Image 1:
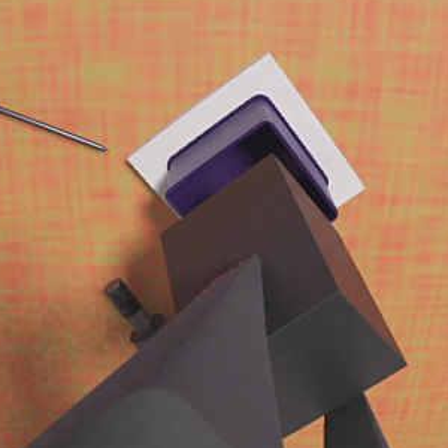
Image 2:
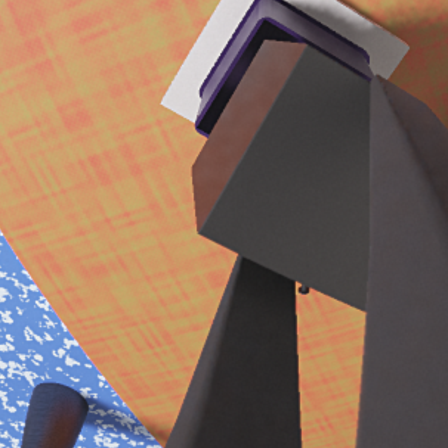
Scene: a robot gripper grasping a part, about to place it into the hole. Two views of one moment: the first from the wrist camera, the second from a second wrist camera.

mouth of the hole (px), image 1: [253, 205]
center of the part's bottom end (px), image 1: [253, 232]
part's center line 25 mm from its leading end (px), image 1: [269, 277]
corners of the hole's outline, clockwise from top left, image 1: [166, 195], [267, 122], [336, 215], [240, 279]
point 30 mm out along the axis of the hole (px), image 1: [257, 237]
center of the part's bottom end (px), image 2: [290, 139]
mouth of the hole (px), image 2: [286, 107]
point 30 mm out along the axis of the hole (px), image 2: [289, 140]
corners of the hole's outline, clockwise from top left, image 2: [264, 18], [378, 87], [306, 187], [196, 127]
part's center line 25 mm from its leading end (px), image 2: [304, 153]
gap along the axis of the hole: 26.1 mm
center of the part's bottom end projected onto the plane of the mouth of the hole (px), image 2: [287, 110]
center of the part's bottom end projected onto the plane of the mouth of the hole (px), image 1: [249, 205]
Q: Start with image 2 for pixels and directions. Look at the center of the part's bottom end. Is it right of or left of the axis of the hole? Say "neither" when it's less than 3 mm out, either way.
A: neither
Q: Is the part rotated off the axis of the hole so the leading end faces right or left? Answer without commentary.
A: left
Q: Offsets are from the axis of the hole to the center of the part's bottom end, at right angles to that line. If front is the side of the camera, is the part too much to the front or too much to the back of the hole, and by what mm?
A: Too much to the back, 1.3 mm.
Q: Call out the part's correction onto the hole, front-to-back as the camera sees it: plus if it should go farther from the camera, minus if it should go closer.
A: -1.3 mm
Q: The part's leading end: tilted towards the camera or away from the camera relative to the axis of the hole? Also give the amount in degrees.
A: 14 degrees away
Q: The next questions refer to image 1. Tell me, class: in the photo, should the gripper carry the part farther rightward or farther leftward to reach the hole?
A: It should carry it farther rightward.
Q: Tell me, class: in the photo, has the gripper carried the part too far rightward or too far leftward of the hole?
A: It has carried it too far leftward.
